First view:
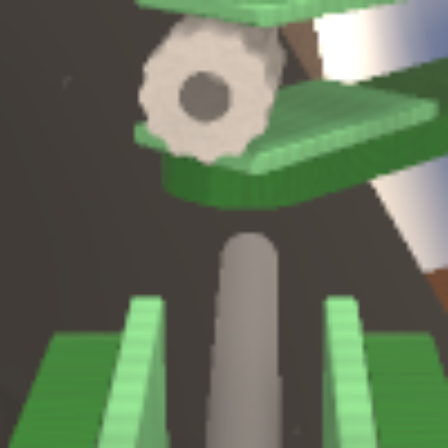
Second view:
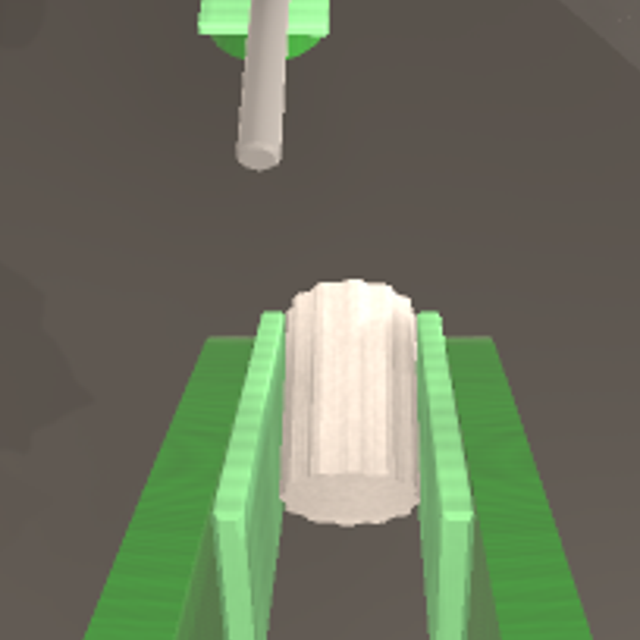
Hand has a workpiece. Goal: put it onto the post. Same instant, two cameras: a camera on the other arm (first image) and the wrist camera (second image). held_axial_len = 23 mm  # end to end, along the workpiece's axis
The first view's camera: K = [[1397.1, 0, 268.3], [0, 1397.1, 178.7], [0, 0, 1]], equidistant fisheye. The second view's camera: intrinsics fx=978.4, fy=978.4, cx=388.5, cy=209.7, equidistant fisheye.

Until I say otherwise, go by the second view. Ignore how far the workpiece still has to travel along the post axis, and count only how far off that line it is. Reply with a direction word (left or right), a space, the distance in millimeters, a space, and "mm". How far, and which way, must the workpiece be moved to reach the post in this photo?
left 11.4 mm
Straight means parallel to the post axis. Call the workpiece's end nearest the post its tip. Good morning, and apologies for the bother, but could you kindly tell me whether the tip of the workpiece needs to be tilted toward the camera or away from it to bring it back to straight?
Toward
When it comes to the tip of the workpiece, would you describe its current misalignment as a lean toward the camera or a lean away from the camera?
Away
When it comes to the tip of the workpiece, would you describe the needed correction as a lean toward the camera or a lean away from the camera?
Toward
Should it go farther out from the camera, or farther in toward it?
Farther in toward the camera, 4.7 mm.
